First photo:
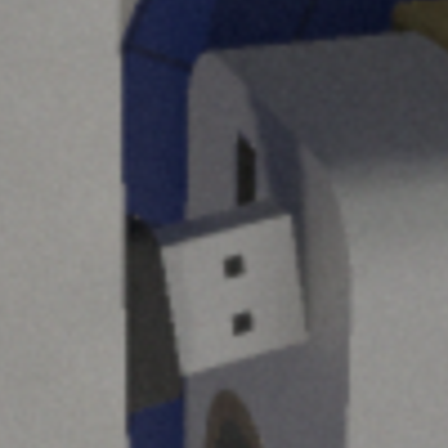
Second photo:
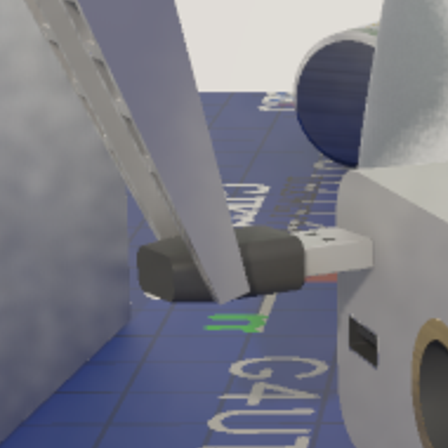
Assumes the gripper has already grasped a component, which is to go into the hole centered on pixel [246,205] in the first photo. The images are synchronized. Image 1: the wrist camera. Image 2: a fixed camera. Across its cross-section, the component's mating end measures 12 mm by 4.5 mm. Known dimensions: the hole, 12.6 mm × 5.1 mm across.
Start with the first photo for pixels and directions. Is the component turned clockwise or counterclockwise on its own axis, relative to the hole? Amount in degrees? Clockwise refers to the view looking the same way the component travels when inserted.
3° counterclockwise
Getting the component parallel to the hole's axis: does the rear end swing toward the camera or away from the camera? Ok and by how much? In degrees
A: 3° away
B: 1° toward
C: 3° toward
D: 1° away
C
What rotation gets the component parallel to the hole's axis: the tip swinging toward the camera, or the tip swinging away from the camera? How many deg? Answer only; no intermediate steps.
3° away
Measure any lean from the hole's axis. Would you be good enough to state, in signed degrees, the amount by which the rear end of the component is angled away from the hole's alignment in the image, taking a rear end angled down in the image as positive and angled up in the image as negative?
+7°
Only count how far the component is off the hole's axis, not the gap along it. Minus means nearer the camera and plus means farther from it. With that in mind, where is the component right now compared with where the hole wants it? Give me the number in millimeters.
-13.8 mm
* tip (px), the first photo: [291, 268]
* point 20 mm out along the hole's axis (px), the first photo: [36, 231]
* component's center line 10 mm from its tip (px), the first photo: [182, 298]
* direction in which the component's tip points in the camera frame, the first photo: [0.93, -0.21, 0.29]
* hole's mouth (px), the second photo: [362, 341]
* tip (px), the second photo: [354, 246]
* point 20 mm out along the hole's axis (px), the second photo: [235, 357]
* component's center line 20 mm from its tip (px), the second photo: [233, 263]
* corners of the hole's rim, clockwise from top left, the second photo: [348, 315], [377, 336], [377, 368], [348, 346]
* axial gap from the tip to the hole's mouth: 1.0 mm
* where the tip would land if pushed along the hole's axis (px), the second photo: [360, 246]
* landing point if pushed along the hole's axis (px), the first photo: [302, 266]
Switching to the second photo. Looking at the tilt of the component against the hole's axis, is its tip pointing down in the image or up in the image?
up
